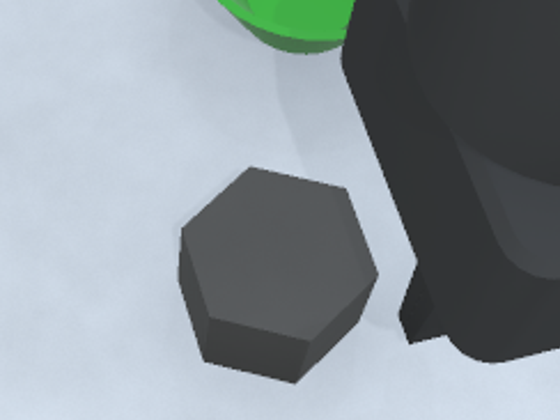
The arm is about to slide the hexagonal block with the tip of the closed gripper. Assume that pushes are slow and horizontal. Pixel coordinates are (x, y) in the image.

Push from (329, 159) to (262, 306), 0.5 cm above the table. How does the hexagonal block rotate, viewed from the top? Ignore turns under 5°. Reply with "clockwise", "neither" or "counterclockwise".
neither
